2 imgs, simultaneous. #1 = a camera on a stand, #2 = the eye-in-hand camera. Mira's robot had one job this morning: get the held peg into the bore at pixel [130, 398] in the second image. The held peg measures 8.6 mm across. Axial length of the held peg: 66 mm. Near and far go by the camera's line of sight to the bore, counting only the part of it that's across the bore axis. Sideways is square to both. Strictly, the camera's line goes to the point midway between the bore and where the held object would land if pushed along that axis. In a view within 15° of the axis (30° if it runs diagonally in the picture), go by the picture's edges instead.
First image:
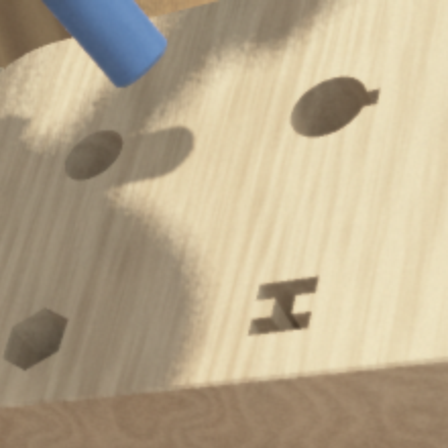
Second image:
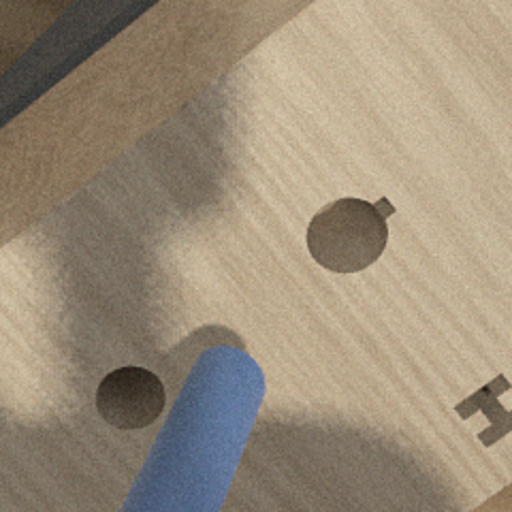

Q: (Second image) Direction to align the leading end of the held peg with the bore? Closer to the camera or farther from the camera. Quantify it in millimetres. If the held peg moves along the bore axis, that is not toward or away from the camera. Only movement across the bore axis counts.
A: 6.3 mm farther

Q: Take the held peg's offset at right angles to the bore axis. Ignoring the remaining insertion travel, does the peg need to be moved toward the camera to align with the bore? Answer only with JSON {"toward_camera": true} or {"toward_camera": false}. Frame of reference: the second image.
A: {"toward_camera": false}

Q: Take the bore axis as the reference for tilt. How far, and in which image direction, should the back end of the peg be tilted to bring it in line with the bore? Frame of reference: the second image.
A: 23° to the right

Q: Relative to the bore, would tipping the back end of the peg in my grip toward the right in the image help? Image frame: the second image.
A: Yes

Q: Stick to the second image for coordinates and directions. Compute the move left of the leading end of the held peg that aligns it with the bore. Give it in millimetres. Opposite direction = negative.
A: 12.3

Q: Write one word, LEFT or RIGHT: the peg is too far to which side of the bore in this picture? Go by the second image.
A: RIGHT

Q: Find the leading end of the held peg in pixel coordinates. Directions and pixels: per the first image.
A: (143, 67)

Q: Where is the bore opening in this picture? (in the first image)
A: (93, 154)

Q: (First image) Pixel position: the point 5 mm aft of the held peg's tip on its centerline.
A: (118, 36)

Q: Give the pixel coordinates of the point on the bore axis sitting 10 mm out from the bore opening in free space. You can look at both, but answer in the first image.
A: (57, 103)

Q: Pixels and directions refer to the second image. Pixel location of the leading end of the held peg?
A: (230, 377)

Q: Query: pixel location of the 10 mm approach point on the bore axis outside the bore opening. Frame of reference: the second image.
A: (140, 442)

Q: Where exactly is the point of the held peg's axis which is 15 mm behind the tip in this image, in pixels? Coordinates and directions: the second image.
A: (198, 448)

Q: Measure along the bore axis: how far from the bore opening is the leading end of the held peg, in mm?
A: 11.7 mm

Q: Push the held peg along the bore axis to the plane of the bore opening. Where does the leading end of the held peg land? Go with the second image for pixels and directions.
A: (211, 329)

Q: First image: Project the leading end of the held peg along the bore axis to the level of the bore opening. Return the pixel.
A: (184, 131)
